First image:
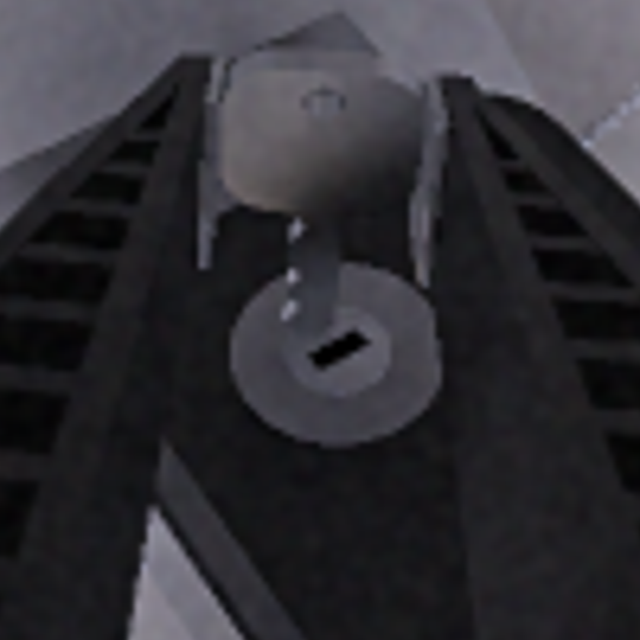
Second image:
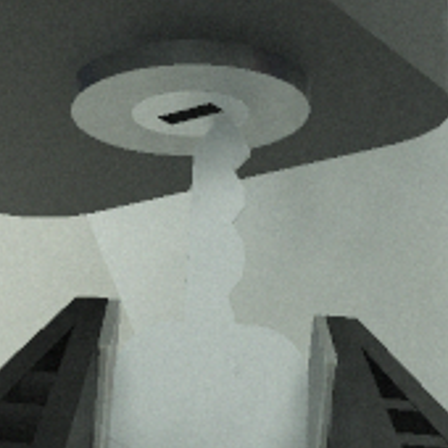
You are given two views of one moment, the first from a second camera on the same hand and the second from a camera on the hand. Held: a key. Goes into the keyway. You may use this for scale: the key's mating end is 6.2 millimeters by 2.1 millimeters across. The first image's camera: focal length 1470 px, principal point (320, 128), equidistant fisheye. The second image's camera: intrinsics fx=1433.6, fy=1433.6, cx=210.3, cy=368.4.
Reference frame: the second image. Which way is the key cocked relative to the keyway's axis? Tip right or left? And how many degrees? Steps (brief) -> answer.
Tip at (224, 125)
30 mm back along its center line: (209, 407)
If it were straight, that would be at (228, 404)
The difference has a component of 19.1 px left
At about 9.8 px/mm, that's 19.1 / 9.8 = 1.9 mm
Its tail end leans asin(1.9 / 30) = 4° that way, so its tip points right
=> right, 4°
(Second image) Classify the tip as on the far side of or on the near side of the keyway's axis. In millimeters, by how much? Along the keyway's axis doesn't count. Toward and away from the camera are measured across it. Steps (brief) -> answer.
The second image: tip at (224, 125), keyway at (190, 113)
The first image: tip at (307, 329), keyway at (338, 349)
Let g be the gap along the axis, d the offset away from the second image's camera, and s the offset to the right in the second image
s ≈ 3.5 mm
In the second image it looks 1.2 mm out along the axis: 0.93 g + 0.37 d = 1.2
In the first image it looks 2.4 mm out along the axis: 0.54 g + 0.84 d - 0.01 s = 2.4
Solving: g = 0.2 mm, d = 2.8 mm
=> far side, 2.8 mm
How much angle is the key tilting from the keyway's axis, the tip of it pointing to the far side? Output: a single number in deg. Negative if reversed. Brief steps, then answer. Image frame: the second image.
If it were straight, the key would be seen about 69° from end-on
It's seen about 72° from end-on
Its tail end leans 72 - 69 = 3° to the far side, so its tip points to the near side
=> -3
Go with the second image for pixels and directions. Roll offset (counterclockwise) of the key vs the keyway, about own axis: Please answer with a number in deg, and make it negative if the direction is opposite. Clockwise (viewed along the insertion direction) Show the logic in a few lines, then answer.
Across its tip, its midline runs from (215, 124) to (233, 125)
Matched to the keyway, that would run from (217, 126) to (231, 124)
So it's rolled about 36° clockwise
=> -36
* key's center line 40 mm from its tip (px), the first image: (326, 72)
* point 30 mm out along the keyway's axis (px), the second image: (193, 397)
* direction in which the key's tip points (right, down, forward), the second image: [0.05, -0.99, 0.14]
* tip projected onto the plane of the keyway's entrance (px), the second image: (224, 122)
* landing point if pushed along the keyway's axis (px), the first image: (307, 330)
